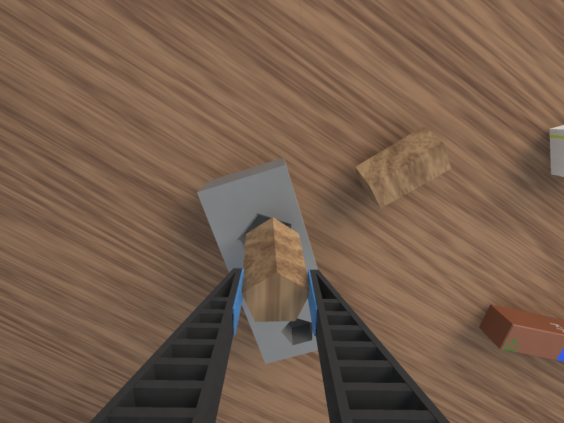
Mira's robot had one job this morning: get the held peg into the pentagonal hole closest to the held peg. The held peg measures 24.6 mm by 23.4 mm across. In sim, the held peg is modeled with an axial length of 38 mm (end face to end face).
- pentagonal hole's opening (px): (266, 240)
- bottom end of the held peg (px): (272, 241)
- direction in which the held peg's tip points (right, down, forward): [-0.06, -0.48, 0.88]
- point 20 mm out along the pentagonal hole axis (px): (264, 258)
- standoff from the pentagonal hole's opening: 0.0067 m
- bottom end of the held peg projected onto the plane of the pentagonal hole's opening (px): (272, 235)
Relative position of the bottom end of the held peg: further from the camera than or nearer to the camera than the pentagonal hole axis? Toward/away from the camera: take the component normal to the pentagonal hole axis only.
nearer
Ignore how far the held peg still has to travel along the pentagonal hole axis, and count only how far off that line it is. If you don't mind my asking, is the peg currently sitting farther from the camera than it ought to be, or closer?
closer
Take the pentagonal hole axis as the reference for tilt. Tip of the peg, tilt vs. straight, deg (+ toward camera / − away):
11°
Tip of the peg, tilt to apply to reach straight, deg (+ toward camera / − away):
-11°
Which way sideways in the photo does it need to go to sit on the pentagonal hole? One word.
left
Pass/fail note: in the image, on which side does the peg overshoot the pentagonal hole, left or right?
Right
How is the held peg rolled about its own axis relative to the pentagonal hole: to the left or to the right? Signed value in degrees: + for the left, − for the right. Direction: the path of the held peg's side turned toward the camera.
-19
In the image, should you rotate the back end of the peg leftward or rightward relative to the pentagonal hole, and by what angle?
Leftward, 4°
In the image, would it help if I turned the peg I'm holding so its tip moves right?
Yes
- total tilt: 12°
